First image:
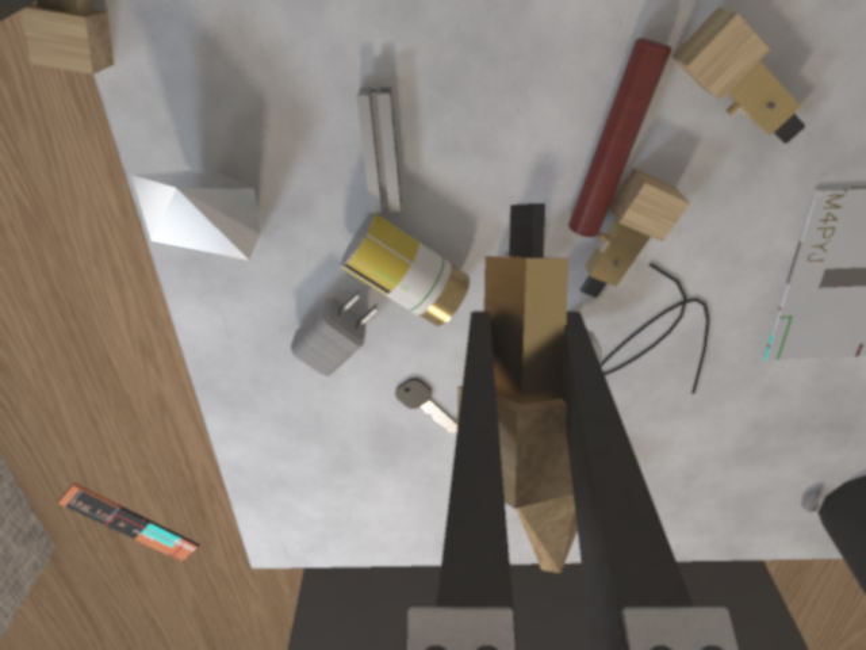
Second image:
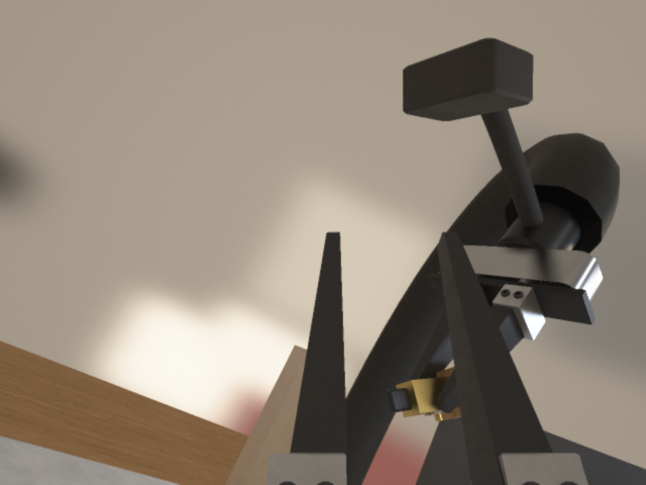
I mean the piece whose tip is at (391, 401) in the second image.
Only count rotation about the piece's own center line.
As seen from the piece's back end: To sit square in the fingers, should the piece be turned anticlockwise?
yes

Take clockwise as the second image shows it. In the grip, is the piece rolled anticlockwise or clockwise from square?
anticlockwise

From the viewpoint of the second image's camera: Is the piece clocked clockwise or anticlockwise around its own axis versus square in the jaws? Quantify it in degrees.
28.4° anticlockwise
